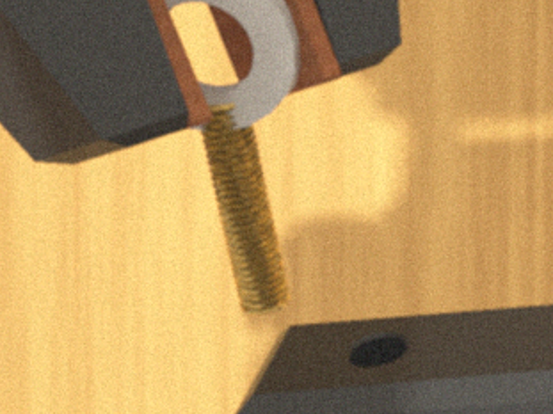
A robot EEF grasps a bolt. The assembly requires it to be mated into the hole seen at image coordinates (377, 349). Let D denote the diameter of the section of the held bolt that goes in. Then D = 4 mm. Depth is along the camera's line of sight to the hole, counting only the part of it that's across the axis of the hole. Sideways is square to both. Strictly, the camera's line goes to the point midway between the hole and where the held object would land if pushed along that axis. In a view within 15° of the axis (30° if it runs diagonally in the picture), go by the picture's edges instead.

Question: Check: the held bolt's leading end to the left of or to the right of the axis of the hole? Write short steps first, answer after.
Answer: Tip at (265, 304), hole at (377, 349)
Gap along the axis ≈ 5.6 mm
Pushed straight in, it lands at (278, 360)
Its miss has a component of 99.2 px to the left
Scale that way ≈ 12.48 px/mm
Offset = 99.2 / 12.48 = 7.9 mm
So: Left
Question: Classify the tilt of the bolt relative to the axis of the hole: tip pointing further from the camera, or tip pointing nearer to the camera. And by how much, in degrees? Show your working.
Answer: Tip at (265, 304)
20 mm back along its center line: (216, 81)
If it were straight, that would be at (214, 82)
The difference has a component of 0.3 px further from the camera
At about 3.72 px/mm, that's 0.3 / 3.72 = 0.1 mm
Its back end leans asin(0.1 / 20) = 0° that way
So: 0°
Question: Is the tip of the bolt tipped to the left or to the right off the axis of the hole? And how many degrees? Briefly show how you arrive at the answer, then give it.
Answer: Tip at (265, 304)
20 mm back along its center line: (216, 81)
If it were straight, that would be at (214, 82)
The difference has a component of 2.0 px to the right
At about 14.14 px/mm, that's 2.0 / 14.14 = 0.1 mm
Its back end leans asin(0.1 / 20) = 0° that way
So: 0°
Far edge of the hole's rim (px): (374, 335)
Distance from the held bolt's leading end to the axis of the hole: 8.3 mm
